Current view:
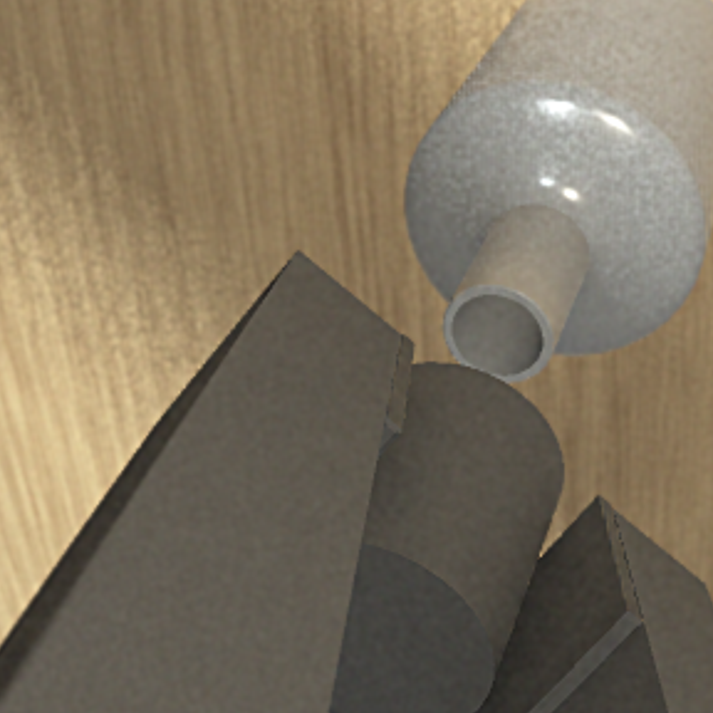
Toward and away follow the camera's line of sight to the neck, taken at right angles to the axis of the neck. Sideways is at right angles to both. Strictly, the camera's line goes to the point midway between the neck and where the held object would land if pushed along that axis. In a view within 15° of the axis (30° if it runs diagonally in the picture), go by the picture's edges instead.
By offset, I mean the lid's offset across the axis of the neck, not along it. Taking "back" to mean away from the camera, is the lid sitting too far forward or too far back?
too far forward
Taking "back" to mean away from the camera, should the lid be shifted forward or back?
back
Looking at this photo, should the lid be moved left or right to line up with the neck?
It should be moved left.
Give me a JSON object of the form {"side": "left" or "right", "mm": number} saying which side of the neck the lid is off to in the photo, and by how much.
{"side": "right", "mm": 1.1}
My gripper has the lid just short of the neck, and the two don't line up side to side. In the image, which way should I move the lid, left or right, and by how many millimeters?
Left, 1.1 mm
